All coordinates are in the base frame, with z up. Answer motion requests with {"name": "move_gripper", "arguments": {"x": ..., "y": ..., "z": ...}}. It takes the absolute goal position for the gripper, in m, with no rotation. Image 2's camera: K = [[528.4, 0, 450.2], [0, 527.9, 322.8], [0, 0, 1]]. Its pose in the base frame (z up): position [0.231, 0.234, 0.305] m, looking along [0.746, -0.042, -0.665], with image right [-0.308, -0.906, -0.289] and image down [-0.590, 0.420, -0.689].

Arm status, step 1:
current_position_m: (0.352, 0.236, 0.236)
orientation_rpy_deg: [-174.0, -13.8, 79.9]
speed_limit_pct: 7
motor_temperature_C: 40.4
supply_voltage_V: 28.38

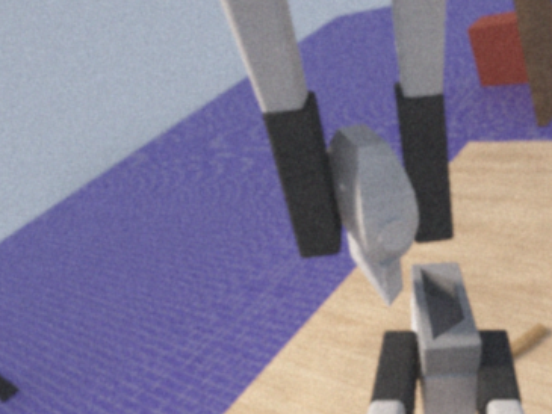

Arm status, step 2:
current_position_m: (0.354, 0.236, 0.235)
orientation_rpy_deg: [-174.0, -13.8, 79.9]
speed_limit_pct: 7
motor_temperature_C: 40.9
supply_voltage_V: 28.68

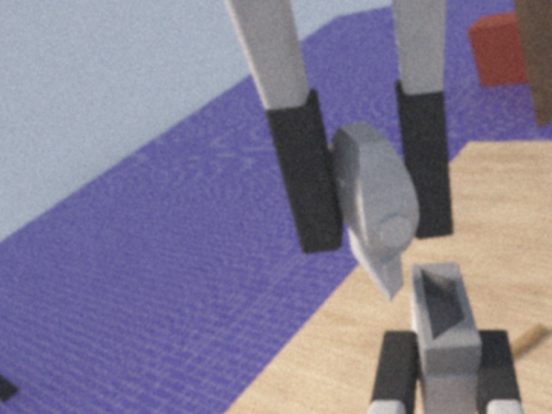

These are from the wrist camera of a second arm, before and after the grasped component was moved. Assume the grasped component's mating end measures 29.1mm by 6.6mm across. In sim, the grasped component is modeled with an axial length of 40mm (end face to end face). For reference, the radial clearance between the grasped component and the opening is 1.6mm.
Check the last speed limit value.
7%
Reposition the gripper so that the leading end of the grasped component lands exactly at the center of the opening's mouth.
{"name": "move_gripper", "arguments": {"x": 0.348, "y": 0.223, "z": 0.222}}
